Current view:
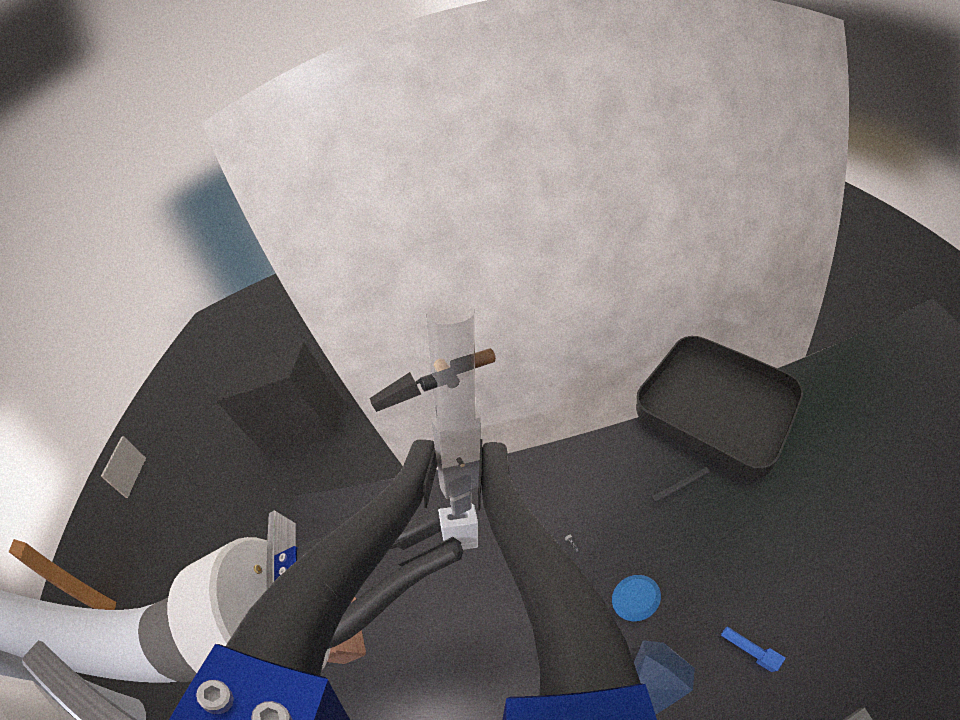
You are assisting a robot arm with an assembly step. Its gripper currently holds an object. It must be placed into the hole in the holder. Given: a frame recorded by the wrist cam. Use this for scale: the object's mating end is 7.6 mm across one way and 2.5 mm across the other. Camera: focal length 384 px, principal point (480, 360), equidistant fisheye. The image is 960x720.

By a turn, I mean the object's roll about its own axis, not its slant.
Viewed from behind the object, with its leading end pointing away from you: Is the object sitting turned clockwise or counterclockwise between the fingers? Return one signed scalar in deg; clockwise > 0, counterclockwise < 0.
-29.8

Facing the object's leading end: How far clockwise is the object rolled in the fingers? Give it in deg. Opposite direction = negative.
29.8

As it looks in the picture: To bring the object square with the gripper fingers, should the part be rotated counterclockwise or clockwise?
Clockwise
